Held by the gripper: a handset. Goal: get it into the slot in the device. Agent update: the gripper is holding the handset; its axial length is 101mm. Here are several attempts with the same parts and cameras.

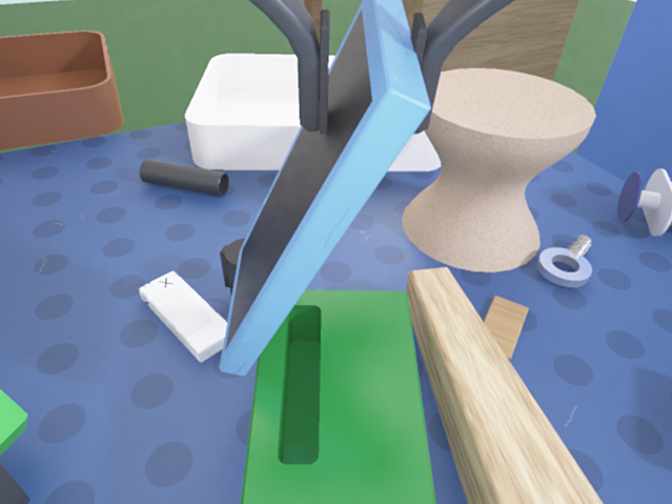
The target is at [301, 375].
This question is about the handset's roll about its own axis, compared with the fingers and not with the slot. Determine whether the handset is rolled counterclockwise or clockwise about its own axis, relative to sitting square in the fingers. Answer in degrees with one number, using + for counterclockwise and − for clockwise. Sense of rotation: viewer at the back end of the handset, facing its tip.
0
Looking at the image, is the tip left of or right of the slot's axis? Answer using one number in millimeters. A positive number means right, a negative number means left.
-16
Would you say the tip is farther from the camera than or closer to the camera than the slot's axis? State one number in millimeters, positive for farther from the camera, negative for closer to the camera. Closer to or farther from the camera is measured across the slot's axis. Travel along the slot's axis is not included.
28
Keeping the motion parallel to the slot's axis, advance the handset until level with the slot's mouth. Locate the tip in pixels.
[243, 310]

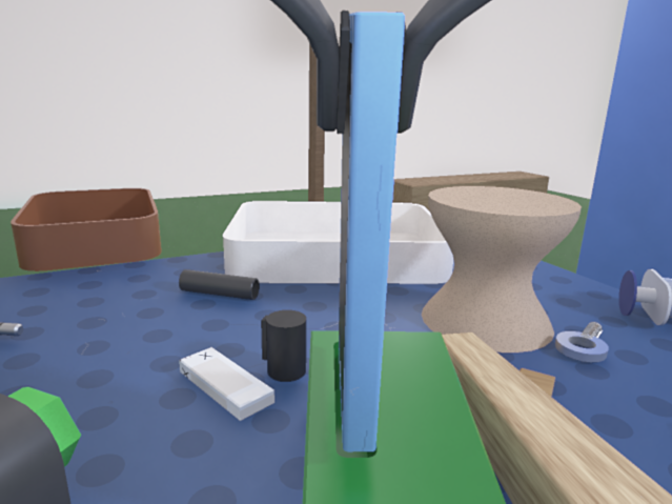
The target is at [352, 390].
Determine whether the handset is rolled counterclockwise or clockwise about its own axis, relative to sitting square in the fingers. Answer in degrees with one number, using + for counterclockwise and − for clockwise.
0
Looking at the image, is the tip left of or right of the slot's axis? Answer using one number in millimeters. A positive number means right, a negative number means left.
1
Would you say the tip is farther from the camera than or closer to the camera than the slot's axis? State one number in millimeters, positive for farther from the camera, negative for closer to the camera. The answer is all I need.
-7
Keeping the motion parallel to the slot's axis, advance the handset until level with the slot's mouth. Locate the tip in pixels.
[353, 404]

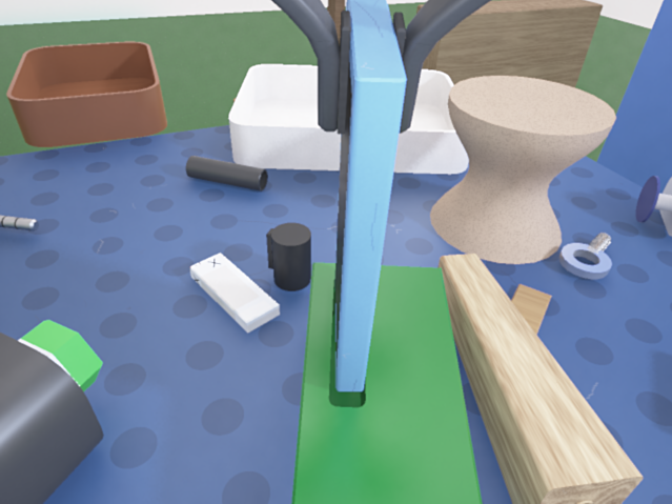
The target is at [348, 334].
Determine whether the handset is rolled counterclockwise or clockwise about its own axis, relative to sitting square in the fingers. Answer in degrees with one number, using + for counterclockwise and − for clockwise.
0
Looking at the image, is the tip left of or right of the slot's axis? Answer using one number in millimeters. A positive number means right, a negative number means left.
0
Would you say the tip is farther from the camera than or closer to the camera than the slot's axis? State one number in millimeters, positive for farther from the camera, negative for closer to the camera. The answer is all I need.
3
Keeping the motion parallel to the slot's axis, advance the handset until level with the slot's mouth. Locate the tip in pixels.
[347, 326]

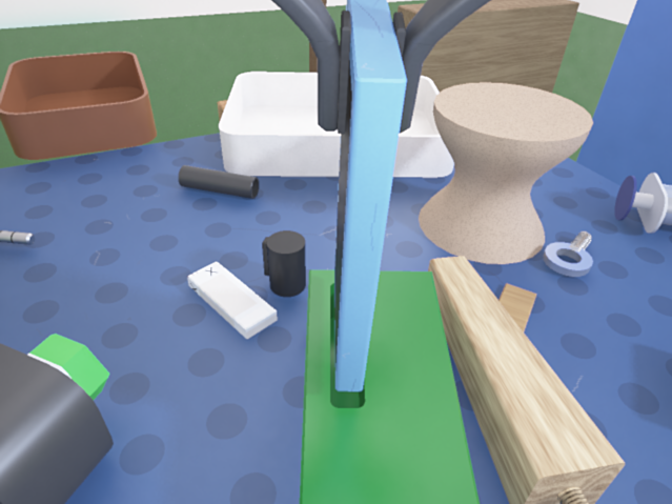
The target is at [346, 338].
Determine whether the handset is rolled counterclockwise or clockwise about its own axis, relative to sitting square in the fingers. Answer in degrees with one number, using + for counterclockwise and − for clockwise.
0
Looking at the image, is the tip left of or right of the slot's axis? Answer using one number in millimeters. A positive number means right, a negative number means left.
0
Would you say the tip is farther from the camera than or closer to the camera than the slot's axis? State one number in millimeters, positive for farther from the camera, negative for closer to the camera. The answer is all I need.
0
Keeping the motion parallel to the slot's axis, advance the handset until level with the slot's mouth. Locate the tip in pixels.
[346, 338]

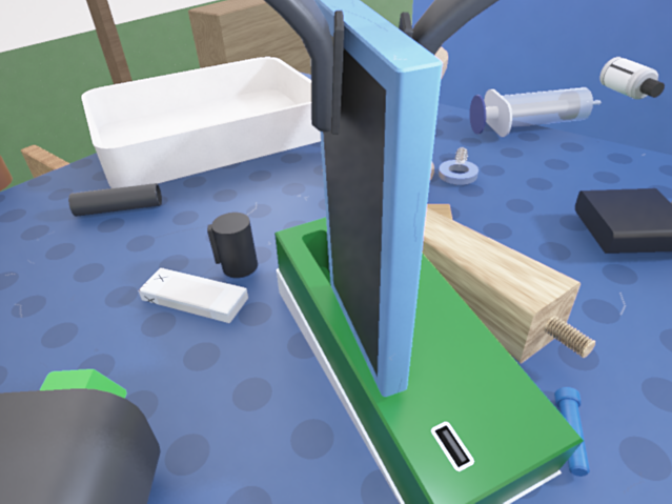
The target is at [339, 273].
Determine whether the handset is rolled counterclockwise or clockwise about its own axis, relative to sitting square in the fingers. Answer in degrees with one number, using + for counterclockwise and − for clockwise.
18
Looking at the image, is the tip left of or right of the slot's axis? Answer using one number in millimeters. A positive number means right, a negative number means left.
11
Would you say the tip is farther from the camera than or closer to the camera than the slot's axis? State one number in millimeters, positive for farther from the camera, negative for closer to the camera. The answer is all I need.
-29
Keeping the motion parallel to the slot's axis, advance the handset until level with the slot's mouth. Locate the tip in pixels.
[365, 336]

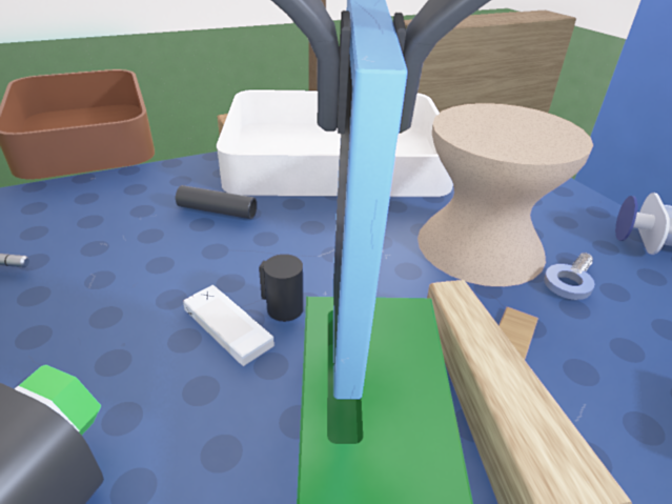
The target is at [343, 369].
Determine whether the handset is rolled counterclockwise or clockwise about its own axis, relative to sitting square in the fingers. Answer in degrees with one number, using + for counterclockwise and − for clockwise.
0
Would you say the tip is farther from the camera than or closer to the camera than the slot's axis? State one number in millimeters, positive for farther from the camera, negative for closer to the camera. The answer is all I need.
7
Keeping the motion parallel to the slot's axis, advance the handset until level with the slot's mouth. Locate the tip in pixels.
[344, 353]

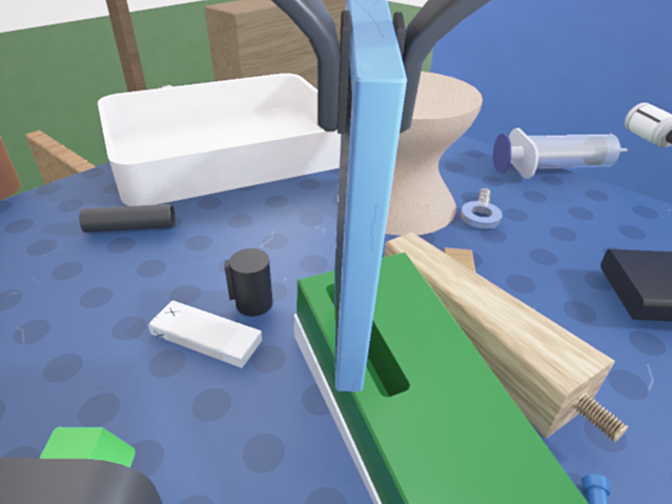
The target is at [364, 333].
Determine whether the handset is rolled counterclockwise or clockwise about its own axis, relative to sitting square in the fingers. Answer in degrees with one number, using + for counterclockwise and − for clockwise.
0
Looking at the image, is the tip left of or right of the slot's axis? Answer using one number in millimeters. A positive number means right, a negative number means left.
-7
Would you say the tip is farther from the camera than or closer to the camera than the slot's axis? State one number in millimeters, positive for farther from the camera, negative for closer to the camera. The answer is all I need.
-6
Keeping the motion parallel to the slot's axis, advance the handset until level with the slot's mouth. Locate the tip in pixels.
[344, 343]

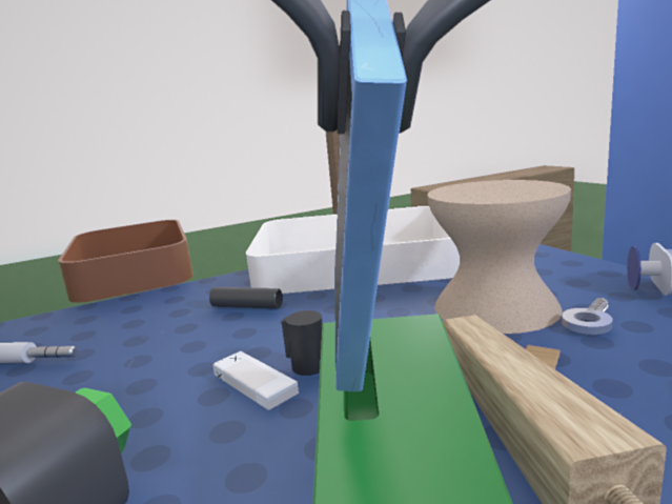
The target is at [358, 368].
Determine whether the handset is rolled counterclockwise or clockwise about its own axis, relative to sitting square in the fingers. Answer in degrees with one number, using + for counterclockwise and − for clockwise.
0
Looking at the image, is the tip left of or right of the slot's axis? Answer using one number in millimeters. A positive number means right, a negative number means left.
-3
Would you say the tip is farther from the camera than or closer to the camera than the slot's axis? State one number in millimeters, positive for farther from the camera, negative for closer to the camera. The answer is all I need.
-2
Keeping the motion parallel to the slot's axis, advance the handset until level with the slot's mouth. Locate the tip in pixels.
[351, 371]
